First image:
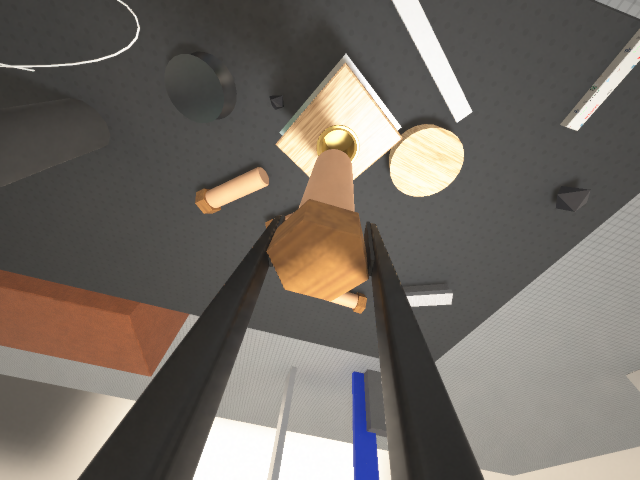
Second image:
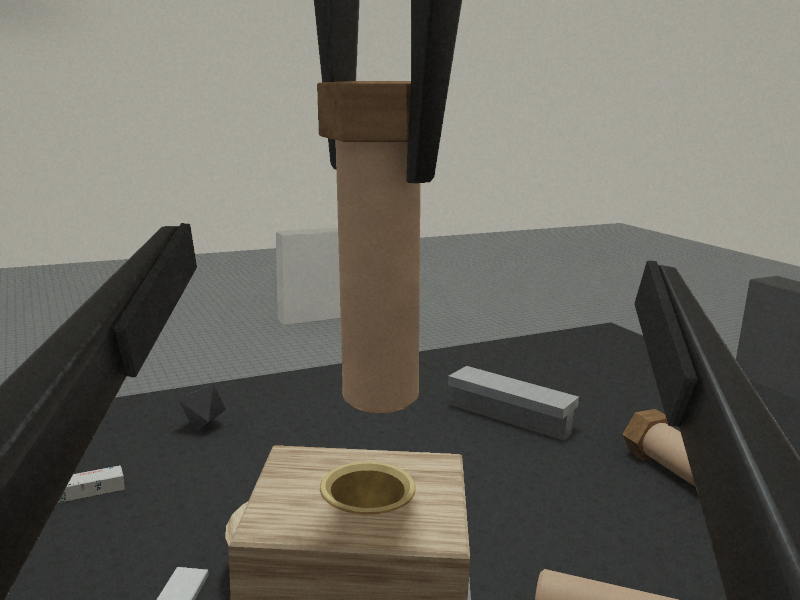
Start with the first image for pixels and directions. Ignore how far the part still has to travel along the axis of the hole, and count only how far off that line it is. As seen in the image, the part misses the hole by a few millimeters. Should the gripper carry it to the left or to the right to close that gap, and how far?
To the right, 1.7 mm

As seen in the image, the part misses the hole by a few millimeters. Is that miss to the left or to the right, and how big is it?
To the left, 1.7 mm

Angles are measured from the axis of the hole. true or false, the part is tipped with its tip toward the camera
false

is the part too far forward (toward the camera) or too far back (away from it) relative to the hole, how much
too far back, 4.0 mm

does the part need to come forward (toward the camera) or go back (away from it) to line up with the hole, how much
forward, 4.0 mm

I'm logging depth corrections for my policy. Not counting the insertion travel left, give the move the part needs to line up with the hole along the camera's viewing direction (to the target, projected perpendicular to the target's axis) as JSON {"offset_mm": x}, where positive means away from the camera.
{"offset_mm": -4.0}
